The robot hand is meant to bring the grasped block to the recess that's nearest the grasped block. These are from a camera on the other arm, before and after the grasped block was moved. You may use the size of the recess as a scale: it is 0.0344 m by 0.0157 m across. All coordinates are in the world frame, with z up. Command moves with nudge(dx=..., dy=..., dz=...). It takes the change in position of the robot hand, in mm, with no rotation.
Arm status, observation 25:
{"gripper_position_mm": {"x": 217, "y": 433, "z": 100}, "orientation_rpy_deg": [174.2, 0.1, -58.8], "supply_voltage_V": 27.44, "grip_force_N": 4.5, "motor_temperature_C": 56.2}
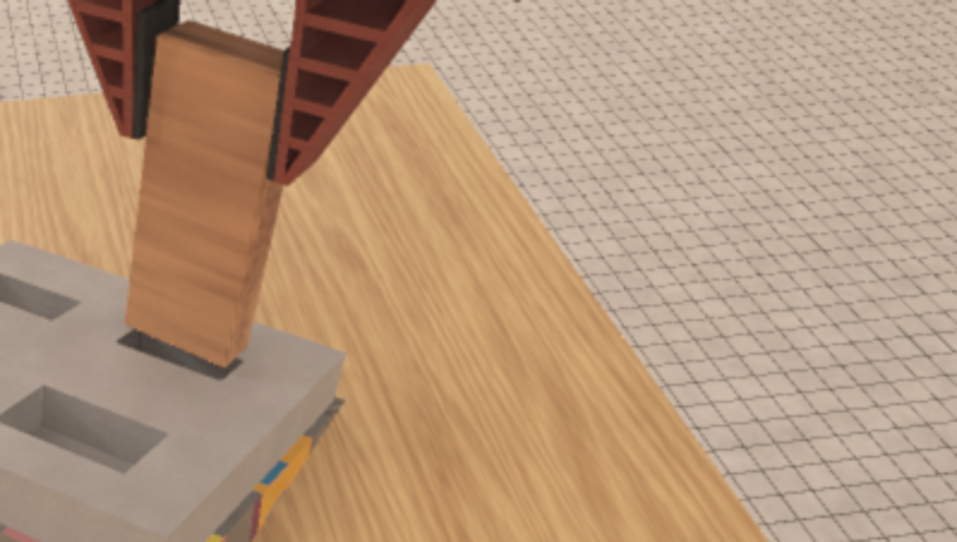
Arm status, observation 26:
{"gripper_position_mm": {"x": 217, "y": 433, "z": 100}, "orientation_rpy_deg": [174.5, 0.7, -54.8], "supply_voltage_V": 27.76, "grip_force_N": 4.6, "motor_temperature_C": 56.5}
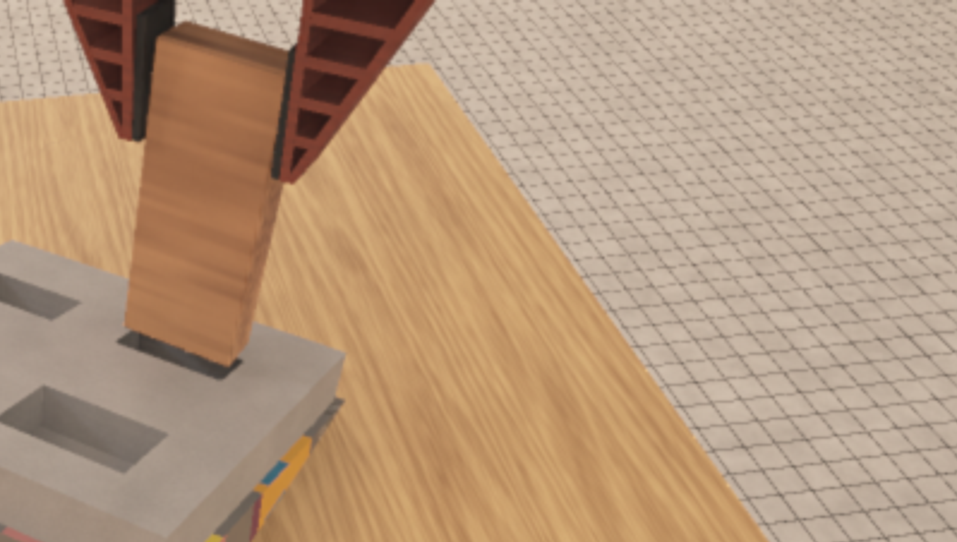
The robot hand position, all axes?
{"x": 217, "y": 433, "z": 100}
